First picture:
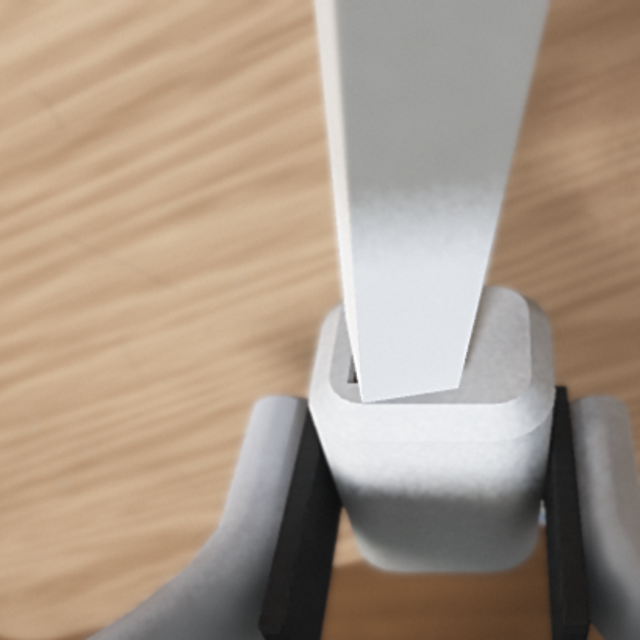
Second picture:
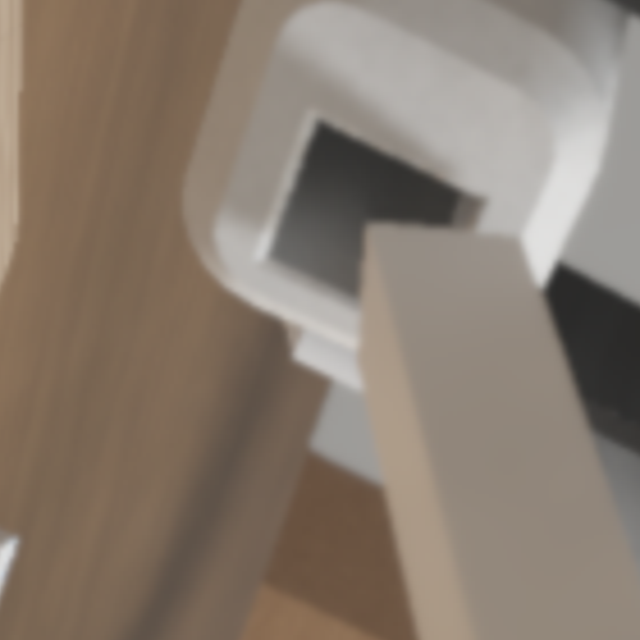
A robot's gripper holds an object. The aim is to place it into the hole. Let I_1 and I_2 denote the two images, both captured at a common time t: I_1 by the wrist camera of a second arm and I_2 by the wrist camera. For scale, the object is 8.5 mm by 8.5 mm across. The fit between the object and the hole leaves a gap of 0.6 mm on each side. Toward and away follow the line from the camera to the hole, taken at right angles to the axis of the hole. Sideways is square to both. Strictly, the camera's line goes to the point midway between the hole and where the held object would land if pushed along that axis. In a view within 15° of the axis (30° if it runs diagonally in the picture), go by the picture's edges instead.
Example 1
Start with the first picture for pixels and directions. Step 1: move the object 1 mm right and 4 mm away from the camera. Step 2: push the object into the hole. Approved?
No. Tilt the object's back end 5.4° left and 16.4° away from the camera, pivoting on its tip. Twist it 14.5° clockwise, as seen from its back end. Then make that move, and slide it straight in.
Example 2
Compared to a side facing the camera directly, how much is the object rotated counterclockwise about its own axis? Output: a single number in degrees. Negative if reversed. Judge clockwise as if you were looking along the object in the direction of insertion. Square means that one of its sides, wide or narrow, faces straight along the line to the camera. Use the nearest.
13.5
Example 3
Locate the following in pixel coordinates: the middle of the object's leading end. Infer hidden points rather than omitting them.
(401, 354)
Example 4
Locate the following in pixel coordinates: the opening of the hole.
(407, 341)
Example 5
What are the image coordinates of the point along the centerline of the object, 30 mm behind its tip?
(415, 79)
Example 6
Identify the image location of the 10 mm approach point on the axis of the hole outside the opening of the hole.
(396, 260)
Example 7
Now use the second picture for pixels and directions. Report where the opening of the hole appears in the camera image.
(369, 231)
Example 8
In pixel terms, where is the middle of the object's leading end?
(436, 296)
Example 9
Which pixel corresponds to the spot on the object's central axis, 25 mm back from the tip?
(513, 564)
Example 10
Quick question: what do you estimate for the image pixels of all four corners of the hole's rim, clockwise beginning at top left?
(313, 119), (479, 200), (421, 334), (262, 261)
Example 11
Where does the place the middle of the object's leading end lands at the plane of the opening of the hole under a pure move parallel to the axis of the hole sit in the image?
(445, 266)
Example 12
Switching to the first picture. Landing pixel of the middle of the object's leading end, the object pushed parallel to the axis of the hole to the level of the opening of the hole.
(405, 377)
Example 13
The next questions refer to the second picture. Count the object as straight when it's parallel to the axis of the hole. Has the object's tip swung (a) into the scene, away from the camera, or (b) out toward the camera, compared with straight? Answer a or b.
a
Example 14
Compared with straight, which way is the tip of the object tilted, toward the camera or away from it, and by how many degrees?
Away from the camera, 7.1°
